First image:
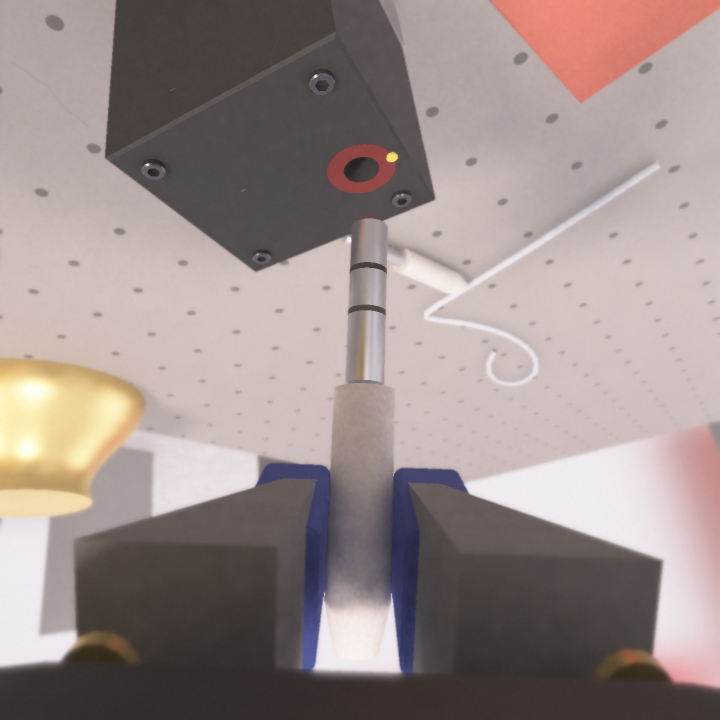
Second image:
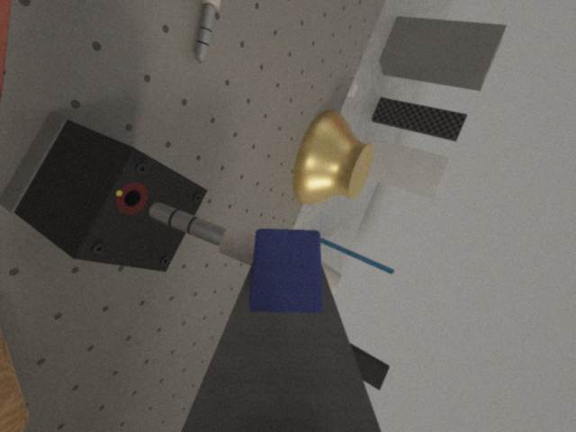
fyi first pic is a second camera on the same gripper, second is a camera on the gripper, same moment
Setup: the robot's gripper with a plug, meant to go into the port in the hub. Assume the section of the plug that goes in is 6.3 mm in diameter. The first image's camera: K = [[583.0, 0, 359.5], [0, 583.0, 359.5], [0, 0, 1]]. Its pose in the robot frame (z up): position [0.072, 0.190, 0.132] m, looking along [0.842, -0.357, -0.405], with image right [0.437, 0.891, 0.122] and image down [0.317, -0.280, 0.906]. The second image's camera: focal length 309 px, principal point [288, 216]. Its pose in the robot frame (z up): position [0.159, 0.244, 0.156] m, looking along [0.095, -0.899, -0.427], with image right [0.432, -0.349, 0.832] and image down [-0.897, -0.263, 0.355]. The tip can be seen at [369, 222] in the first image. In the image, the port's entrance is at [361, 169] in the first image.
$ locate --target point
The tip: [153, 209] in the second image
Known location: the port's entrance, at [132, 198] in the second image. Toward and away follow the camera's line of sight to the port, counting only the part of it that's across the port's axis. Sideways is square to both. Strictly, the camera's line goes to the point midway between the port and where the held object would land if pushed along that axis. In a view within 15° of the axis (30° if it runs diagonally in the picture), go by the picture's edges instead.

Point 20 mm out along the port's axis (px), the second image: [168, 217]
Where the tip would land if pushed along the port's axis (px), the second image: [132, 198]
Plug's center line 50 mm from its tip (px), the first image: [360, 518]
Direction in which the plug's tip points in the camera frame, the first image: [0.03, -0.96, 0.26]
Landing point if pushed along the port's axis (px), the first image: [361, 170]
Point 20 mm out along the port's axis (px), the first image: [376, 261]
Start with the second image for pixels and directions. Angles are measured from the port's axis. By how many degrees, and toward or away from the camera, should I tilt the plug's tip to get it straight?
11 degrees, away from the camera.
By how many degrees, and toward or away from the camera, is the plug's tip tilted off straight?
11 degrees, toward the camera.
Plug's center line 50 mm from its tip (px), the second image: [281, 261]
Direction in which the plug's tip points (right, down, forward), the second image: [-0.91, -0.34, 0.23]
